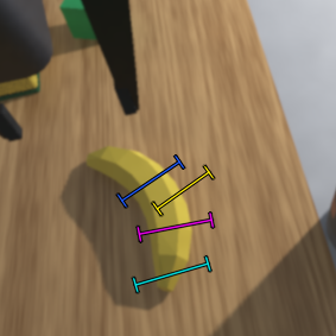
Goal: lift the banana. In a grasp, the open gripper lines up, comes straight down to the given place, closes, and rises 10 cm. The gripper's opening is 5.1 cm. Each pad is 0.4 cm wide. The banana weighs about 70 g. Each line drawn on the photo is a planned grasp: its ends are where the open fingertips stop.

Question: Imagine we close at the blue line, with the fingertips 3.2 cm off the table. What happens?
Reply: The fingers miss it, and close on air.
